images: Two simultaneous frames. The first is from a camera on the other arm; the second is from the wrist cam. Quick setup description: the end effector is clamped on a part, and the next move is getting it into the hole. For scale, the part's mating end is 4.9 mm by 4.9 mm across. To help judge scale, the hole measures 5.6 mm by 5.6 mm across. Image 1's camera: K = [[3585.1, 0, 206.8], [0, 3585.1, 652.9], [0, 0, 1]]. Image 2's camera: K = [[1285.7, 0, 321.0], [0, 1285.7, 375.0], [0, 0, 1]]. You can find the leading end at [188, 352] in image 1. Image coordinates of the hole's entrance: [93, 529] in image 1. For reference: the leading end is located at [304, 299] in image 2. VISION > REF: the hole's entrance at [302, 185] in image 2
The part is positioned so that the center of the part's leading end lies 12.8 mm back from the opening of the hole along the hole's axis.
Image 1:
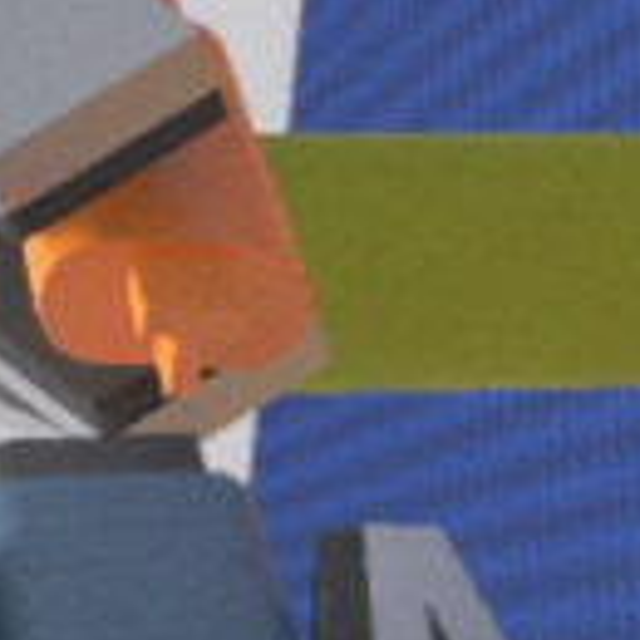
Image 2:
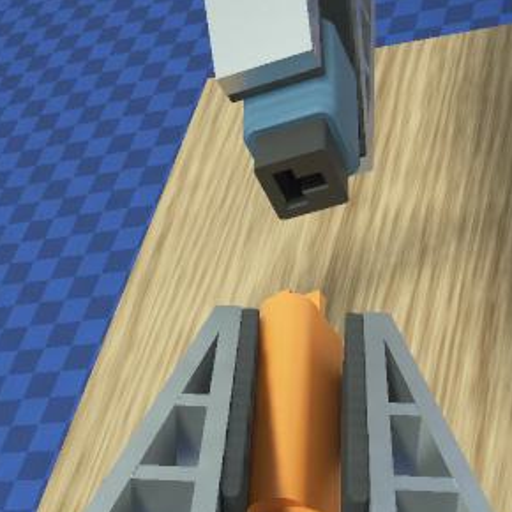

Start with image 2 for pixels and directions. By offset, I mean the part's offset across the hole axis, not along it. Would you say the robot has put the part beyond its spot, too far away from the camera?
Yes
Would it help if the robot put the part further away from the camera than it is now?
No
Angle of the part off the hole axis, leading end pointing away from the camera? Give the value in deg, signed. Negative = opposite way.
-1
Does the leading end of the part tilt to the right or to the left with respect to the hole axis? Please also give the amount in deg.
right, 2 degrees
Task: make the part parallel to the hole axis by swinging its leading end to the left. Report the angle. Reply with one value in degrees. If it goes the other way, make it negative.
2
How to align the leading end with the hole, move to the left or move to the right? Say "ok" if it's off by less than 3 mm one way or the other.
ok
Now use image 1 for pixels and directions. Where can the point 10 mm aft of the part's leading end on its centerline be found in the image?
[161, 255]
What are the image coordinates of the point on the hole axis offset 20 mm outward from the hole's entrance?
[46, 329]
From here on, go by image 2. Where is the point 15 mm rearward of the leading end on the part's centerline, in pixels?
[299, 400]
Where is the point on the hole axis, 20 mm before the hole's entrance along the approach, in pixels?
[302, 309]
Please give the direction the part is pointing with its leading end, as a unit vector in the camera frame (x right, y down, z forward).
[0.02, -0.79, 0.62]
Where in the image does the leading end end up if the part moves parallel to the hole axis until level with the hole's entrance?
[303, 223]
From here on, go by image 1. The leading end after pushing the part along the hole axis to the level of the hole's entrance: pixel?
[228, 482]
